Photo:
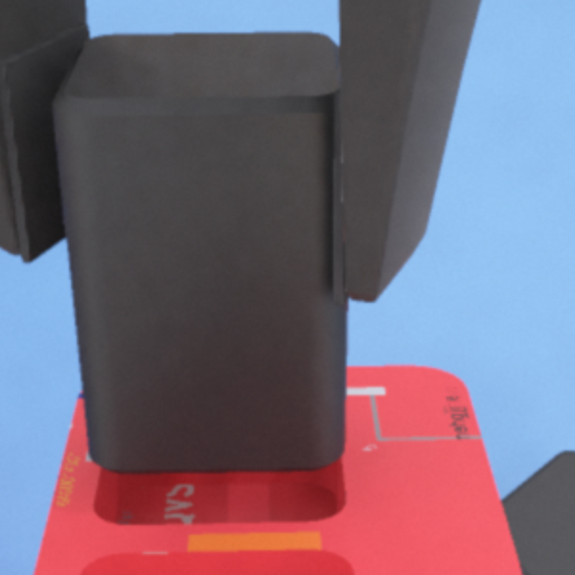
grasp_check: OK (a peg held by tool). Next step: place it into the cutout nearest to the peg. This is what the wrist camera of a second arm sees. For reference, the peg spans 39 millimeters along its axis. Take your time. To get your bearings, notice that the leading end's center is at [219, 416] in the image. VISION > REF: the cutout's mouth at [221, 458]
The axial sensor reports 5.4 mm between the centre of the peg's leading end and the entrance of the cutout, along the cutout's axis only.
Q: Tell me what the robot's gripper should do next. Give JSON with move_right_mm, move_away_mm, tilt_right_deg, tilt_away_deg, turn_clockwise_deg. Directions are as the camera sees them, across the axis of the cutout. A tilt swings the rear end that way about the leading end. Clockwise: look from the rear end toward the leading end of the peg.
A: {"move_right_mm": 0.1, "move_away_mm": -0.1, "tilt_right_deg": 0, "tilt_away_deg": 0, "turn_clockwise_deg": 0}
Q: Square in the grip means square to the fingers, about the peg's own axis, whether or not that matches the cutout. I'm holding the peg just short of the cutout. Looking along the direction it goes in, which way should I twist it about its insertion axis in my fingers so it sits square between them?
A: Clockwise
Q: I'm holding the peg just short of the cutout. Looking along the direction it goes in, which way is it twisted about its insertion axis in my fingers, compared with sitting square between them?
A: Counterclockwise
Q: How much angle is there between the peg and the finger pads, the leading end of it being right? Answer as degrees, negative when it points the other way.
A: -0.5
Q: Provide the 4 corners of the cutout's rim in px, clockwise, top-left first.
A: [113, 405], [335, 400], [348, 521], [89, 526]
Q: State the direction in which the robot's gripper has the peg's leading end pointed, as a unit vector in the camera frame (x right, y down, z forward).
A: [0.01, 0.83, 0.56]
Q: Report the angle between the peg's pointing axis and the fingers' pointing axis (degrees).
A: 0.5°
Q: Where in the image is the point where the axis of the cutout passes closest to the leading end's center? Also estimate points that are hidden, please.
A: [220, 417]
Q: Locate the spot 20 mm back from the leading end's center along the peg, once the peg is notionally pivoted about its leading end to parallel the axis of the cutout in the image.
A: [211, 248]
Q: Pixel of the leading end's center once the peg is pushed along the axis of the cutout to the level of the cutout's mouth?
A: [221, 458]
